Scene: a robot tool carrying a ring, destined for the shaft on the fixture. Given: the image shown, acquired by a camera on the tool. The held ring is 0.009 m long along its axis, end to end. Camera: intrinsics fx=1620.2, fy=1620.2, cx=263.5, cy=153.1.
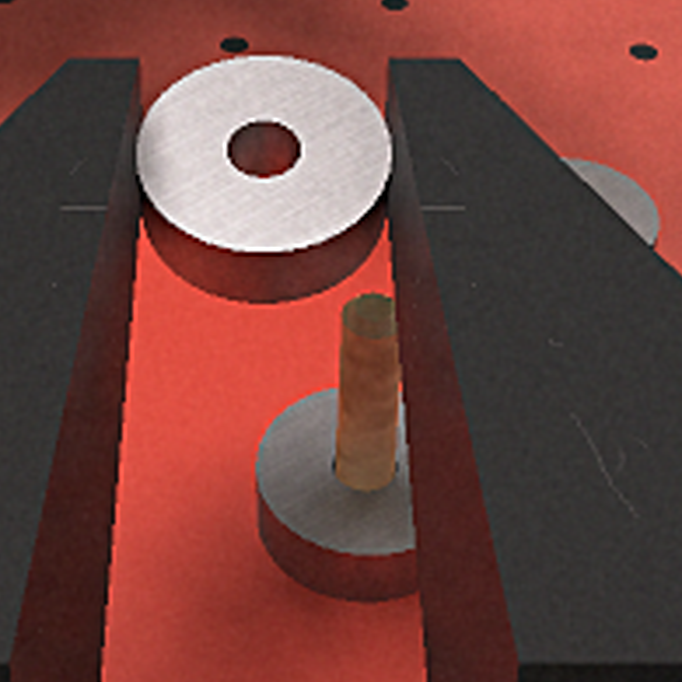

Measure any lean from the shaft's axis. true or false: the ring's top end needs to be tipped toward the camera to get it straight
false
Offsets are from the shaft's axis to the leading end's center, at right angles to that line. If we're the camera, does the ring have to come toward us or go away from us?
toward us
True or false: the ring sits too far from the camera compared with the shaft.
True
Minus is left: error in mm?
-12 mm
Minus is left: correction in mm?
12 mm
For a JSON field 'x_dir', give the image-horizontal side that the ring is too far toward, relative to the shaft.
left
